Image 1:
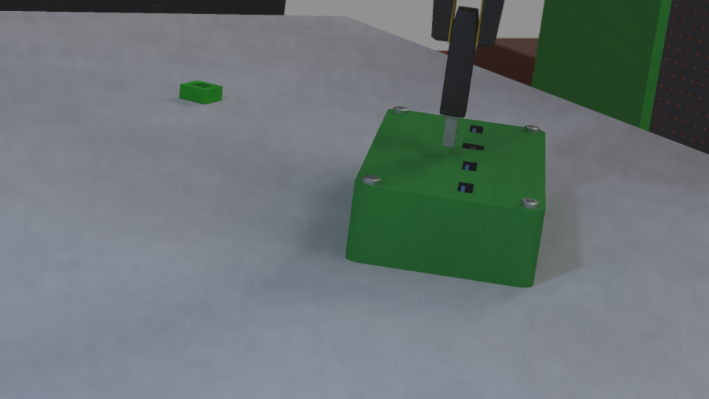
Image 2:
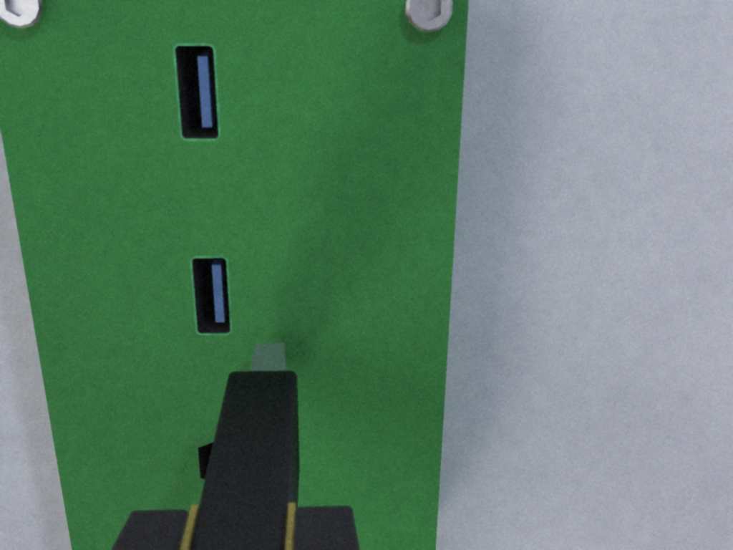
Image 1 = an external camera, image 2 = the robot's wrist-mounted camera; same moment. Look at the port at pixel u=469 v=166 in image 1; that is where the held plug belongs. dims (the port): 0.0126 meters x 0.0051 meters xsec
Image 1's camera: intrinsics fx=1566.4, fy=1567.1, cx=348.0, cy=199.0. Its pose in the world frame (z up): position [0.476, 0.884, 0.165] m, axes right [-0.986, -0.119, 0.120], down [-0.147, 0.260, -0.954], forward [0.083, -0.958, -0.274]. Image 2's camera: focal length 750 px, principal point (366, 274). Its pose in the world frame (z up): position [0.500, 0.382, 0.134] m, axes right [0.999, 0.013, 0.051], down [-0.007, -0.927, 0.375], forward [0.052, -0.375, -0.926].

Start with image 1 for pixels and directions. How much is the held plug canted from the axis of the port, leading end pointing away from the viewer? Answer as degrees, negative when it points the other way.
-1.9
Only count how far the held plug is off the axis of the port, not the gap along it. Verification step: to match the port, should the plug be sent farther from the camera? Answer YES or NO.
NO
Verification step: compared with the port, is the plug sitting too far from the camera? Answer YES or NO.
YES
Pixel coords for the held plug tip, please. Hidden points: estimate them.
(448, 144)
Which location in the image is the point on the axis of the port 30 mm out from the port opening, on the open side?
(481, 85)
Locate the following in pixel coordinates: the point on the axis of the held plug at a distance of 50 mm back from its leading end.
(468, 9)
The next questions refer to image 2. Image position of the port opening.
(211, 296)
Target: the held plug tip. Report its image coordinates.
(271, 376)
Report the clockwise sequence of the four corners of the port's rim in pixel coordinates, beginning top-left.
(191, 257), (226, 257), (230, 333), (197, 333)
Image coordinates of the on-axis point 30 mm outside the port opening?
(175, 399)
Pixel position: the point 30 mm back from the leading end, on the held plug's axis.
(254, 510)
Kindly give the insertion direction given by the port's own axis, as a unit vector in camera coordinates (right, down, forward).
[-0.05, -0.37, 0.93]
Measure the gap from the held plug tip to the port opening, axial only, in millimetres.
4.0 mm
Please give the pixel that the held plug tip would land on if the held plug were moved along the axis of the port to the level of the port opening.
(272, 363)
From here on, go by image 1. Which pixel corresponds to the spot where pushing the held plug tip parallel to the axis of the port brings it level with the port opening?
(447, 154)
